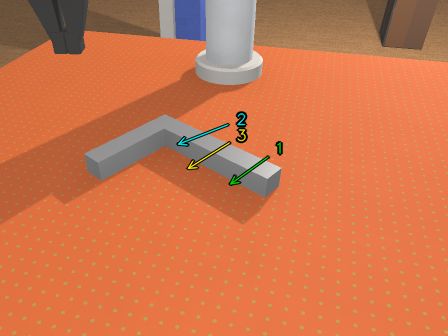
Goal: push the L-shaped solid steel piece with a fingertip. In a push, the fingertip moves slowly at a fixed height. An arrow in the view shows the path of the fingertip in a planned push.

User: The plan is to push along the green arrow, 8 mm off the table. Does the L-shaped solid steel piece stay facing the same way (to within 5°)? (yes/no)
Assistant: no
